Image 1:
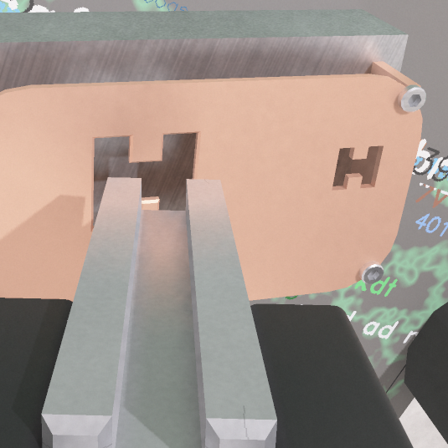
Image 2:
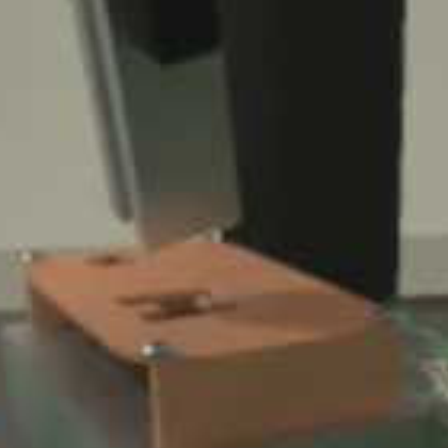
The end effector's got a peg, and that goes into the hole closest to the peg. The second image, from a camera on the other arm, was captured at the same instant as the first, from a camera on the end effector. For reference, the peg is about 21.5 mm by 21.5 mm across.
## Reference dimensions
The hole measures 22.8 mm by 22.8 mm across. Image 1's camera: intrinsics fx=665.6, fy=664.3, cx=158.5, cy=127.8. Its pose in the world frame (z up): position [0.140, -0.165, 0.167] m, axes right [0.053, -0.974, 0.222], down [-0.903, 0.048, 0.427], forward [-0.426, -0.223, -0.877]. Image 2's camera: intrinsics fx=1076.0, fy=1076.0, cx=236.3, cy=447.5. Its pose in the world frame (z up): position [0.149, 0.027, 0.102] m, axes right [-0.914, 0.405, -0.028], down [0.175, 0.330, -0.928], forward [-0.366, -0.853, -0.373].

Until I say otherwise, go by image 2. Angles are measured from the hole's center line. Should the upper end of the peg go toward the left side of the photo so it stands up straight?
No
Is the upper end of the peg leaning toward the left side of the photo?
Yes
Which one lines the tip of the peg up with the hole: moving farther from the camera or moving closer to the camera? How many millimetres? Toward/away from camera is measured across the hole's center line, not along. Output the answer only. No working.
0.3 mm farther
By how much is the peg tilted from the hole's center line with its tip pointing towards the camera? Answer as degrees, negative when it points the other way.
-17
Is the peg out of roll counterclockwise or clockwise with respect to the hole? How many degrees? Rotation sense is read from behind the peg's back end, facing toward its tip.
1 degree counterclockwise
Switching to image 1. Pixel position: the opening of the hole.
(145, 182)
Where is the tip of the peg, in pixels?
(163, 228)
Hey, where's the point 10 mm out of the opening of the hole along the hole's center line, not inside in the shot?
(155, 206)
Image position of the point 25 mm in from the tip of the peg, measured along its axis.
(161, 289)
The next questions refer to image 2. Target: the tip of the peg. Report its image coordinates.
(176, 220)
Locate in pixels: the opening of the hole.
(180, 303)
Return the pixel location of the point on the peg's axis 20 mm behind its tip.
(162, 132)
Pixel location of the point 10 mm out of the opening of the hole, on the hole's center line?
(178, 258)
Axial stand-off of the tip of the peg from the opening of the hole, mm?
18.4 mm
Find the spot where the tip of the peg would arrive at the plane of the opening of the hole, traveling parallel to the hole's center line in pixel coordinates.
(180, 303)
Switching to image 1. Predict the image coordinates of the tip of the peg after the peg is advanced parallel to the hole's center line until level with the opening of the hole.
(144, 181)
